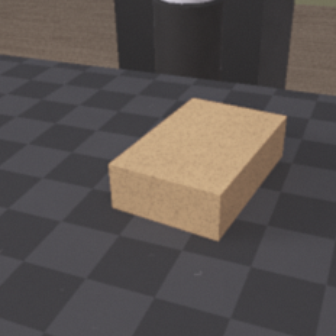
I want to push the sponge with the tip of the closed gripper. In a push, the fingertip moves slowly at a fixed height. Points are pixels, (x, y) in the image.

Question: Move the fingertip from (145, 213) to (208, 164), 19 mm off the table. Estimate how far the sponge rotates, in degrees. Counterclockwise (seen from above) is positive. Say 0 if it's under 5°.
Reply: 9
